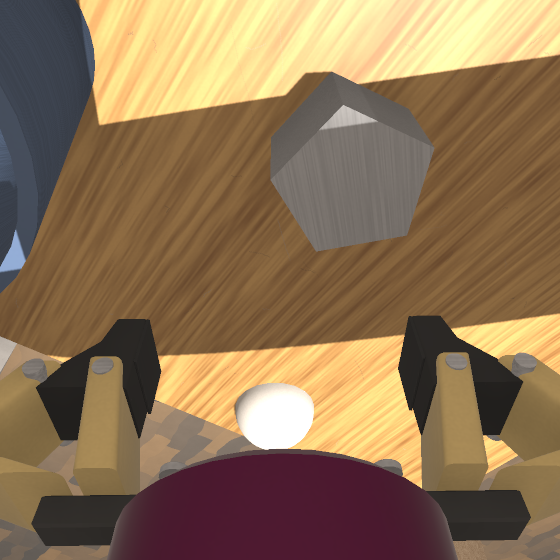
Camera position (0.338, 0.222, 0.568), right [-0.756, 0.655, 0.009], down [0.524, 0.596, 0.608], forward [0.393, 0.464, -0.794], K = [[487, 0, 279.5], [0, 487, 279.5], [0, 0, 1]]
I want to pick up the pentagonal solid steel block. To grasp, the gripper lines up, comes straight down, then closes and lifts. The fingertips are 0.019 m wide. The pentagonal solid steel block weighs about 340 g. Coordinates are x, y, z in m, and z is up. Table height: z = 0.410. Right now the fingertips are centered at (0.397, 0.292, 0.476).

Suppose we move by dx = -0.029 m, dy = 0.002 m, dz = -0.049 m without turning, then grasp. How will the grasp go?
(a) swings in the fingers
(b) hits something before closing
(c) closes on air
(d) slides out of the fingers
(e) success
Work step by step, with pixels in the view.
Open fingertips: (248, 197) and (449, 195)
Their height above the table: 0.017 m
Way in: clear.
The fingers overlap it by 0.015 m from their tips.
Width at the pads: 0.040 m
Once gripped, the pads press on it about 20° from head-on.
Weight: about 340 g
Center of mass: (347, 164), 0.011 m horizontally from the middle of where it's gripped
The pads can hold that.
Answer: e
